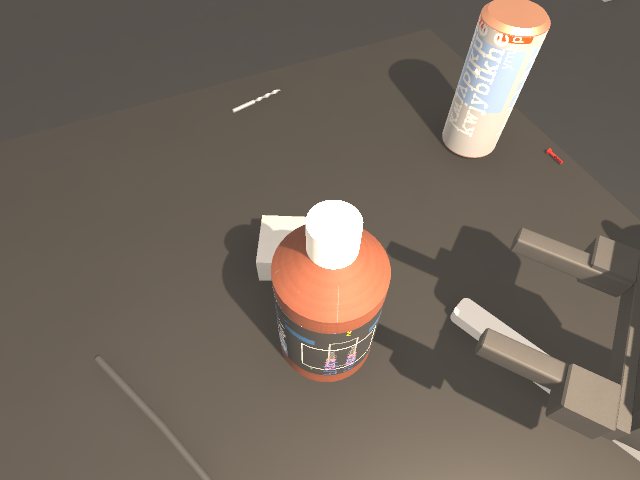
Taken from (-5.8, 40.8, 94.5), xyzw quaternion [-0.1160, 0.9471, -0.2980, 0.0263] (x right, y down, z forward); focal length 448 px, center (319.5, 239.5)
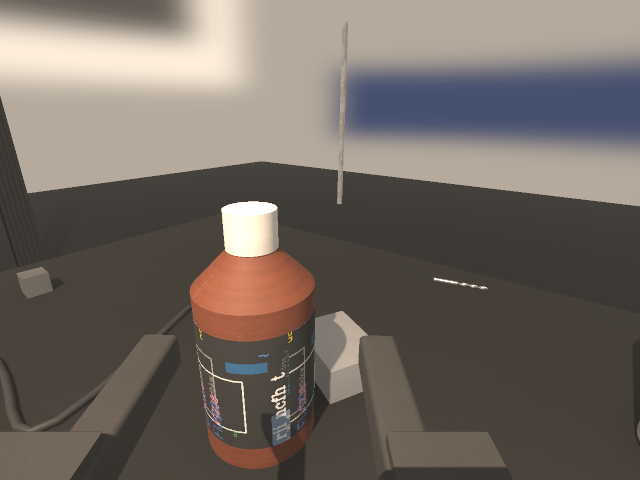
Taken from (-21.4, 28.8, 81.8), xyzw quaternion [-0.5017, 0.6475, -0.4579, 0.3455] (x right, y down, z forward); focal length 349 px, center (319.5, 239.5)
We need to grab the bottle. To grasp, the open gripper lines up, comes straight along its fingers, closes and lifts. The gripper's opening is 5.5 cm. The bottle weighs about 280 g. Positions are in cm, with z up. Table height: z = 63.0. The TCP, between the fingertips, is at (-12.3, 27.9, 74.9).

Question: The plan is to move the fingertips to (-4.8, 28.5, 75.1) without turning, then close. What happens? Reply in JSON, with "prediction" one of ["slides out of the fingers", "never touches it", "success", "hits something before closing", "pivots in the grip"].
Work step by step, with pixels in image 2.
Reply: Open fingertips: (184, 253) and (295, 254)
Their height above the table: 12.1 cm
Way in: clear.
The fingers overlap it by 0.5 cm from their tips.
They meet a corner or a slope.
That's too steep for friction to hold.
Answer: {"prediction": "slides out of the fingers"}

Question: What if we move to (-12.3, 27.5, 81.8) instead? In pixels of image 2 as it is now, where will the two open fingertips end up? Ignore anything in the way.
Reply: (162, 108) and (388, 111)

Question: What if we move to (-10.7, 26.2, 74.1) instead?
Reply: (237, 332) and (385, 333)

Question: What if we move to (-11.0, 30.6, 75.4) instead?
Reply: (93, 322) and (265, 323)

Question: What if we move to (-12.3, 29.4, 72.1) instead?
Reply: (142, 428) and (311, 428)

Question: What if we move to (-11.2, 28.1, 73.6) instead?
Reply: (184, 360) and (340, 360)

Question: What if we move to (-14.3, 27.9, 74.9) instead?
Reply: (172, 396) and (386, 397)

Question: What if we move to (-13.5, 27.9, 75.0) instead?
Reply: (175, 370) and (373, 371)
